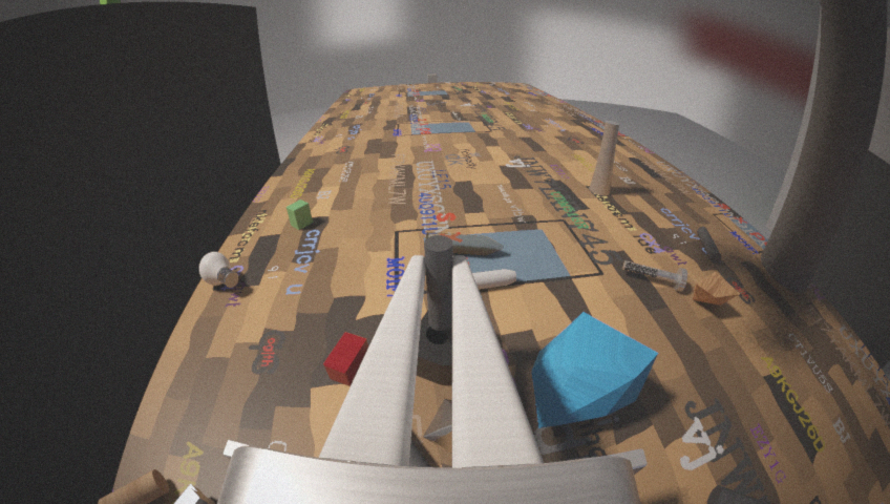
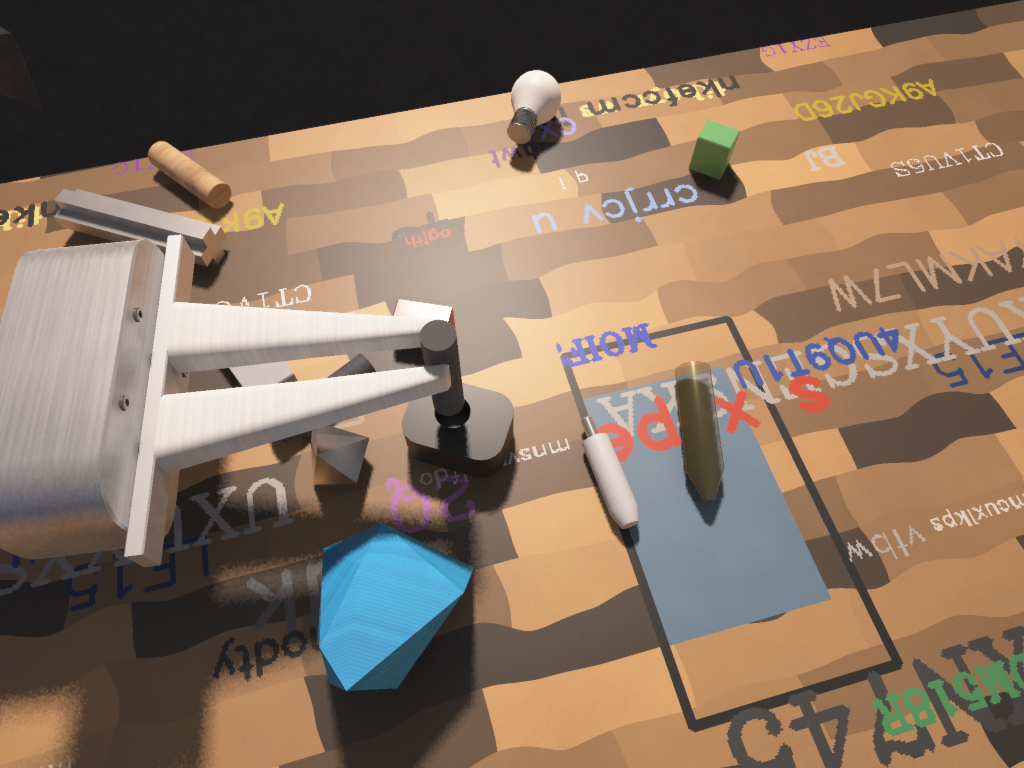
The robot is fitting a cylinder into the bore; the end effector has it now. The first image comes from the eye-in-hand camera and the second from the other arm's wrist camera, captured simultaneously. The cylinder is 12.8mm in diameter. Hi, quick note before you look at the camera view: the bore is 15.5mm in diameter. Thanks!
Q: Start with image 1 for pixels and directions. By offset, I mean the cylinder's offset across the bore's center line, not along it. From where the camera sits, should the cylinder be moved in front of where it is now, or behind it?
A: behind
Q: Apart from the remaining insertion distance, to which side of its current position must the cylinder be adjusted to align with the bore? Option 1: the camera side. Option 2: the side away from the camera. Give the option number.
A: 2
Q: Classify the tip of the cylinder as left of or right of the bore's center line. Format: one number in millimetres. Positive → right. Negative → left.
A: 1
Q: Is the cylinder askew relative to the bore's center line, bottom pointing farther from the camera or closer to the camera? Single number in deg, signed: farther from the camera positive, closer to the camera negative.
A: 0
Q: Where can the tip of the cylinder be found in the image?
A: [440, 321]
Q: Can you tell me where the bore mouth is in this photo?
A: [439, 333]
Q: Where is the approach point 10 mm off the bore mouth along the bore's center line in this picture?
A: [438, 322]
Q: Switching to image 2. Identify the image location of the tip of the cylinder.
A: [448, 402]
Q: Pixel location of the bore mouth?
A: [452, 411]
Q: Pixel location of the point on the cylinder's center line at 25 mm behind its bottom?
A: [443, 372]
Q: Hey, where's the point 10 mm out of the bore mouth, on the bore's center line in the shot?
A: [450, 401]
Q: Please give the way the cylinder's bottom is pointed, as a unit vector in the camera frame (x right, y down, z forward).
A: [-0.01, 0.48, 0.88]
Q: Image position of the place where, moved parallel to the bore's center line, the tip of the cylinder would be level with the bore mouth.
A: [450, 414]
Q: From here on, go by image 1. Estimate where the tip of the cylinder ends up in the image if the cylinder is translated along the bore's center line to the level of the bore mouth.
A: [441, 335]
